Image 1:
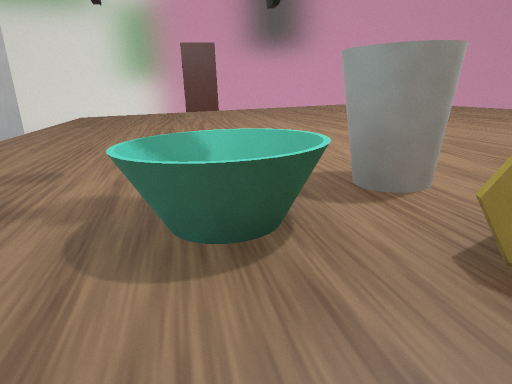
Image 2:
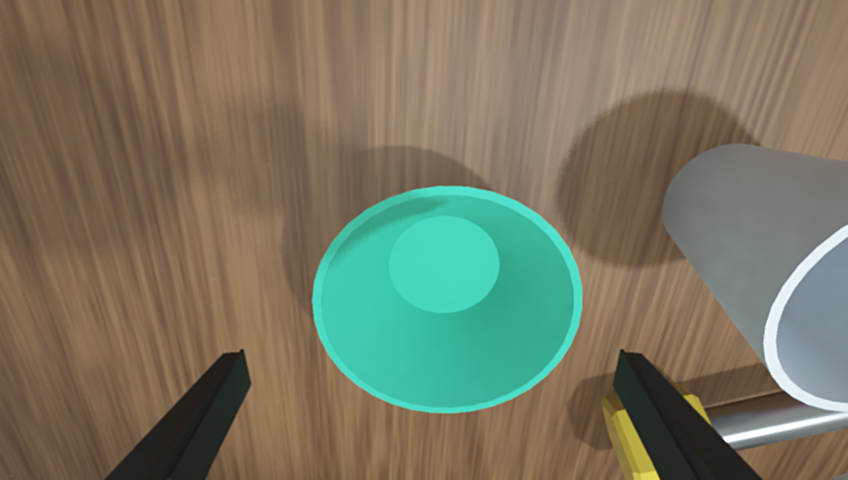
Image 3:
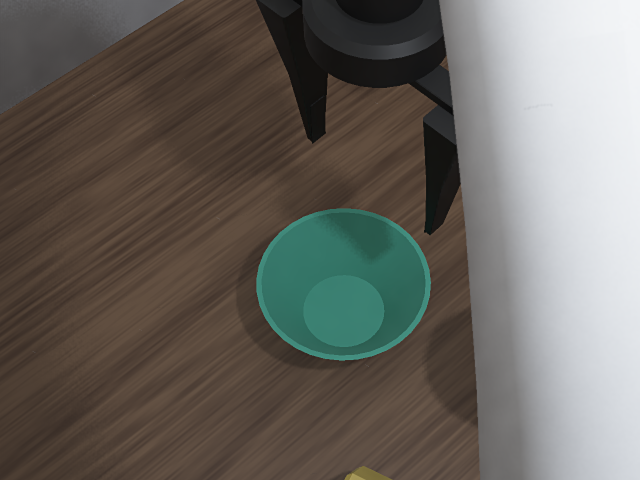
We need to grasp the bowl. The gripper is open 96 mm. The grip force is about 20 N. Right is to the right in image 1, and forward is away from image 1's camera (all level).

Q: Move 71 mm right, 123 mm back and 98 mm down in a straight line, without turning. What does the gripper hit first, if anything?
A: Nothing
